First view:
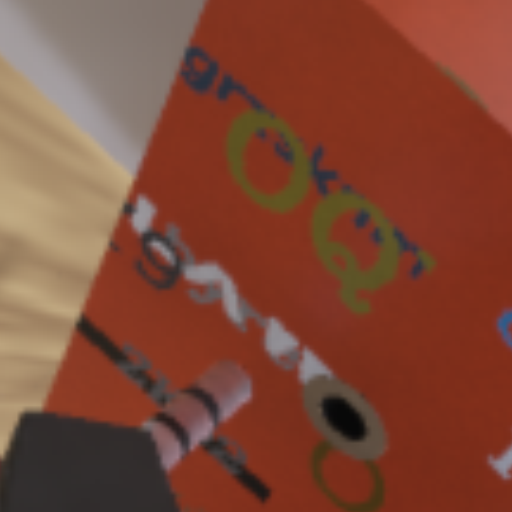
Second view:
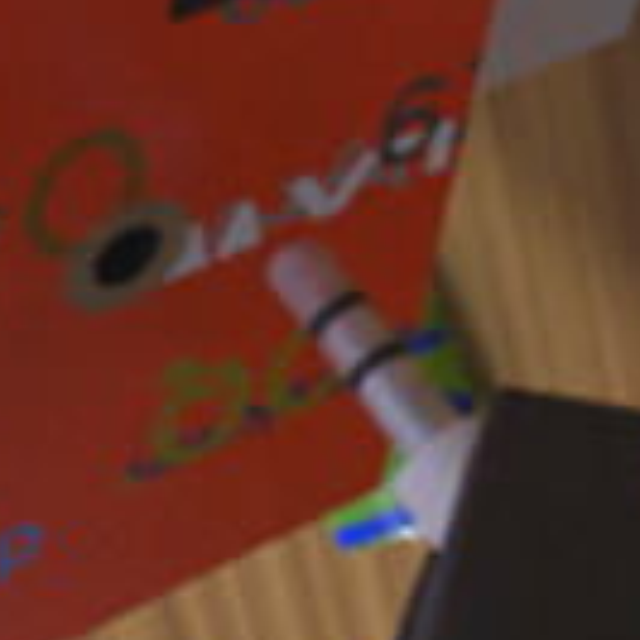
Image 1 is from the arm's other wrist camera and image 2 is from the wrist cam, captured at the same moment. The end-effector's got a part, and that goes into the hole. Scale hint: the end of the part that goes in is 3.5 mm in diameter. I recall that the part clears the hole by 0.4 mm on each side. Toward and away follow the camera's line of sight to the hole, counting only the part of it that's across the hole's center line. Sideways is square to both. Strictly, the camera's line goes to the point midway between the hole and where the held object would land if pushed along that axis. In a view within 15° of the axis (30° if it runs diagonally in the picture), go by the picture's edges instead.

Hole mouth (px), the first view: (344, 417)
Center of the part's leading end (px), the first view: (237, 376)
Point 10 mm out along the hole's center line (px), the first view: (256, 503)
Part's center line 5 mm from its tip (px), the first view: (194, 413)
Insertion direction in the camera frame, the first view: [0.65, -0.64, 0.42]
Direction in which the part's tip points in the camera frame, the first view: [0.62, -0.58, 0.53]
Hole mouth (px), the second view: (127, 255)
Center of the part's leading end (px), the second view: (289, 253)
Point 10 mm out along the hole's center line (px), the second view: (241, 387)
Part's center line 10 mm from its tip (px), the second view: (400, 396)
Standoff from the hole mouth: 3.6 mm
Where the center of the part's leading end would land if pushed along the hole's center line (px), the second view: (249, 208)
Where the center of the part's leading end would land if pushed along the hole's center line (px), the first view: (268, 346)
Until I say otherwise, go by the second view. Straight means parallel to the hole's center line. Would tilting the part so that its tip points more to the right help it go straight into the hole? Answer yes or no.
no
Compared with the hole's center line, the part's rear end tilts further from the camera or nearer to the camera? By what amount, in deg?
Further, 7 degrees
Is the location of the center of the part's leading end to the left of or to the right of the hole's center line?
Right
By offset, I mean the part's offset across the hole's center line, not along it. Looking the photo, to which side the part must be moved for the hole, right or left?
Left
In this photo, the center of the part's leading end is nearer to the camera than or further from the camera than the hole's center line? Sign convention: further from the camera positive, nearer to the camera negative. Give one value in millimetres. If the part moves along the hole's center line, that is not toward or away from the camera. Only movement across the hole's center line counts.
4.0
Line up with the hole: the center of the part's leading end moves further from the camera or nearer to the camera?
Nearer
